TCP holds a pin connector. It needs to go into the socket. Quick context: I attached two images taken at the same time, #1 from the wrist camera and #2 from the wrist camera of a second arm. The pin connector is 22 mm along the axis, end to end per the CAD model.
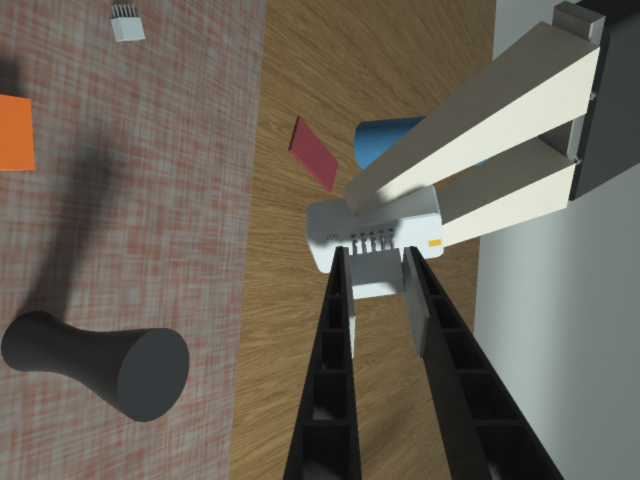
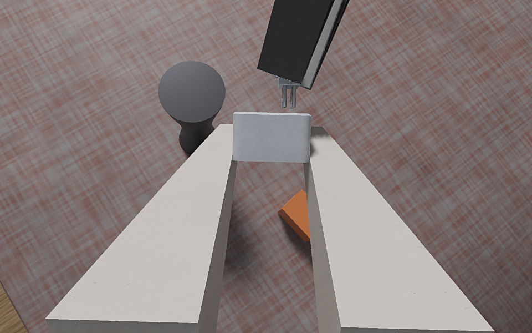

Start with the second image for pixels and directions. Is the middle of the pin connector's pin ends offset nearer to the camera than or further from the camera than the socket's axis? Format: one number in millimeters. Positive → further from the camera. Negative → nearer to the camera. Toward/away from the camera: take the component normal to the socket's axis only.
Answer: 0

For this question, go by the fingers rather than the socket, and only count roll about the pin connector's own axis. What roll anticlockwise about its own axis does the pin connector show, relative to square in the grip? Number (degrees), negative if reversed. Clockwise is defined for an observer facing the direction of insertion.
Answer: 14

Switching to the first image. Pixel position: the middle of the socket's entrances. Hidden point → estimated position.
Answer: (372, 236)

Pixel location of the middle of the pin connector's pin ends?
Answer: (373, 241)

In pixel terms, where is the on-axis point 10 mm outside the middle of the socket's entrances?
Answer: (374, 257)

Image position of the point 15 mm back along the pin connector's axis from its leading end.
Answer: (376, 273)

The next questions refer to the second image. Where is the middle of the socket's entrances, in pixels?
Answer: (287, 114)

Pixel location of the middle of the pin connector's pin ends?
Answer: (288, 107)

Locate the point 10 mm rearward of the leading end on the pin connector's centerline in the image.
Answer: (289, 81)

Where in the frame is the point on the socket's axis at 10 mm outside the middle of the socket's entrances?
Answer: (288, 87)

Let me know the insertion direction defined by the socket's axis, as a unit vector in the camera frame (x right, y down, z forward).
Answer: [-0.03, 0.99, 0.12]

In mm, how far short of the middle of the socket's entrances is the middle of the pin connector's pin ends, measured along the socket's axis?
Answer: 2 mm

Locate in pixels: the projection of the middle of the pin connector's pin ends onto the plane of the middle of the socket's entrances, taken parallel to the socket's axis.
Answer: (288, 114)

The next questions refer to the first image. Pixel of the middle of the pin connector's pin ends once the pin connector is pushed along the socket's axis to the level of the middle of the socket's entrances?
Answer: (372, 236)
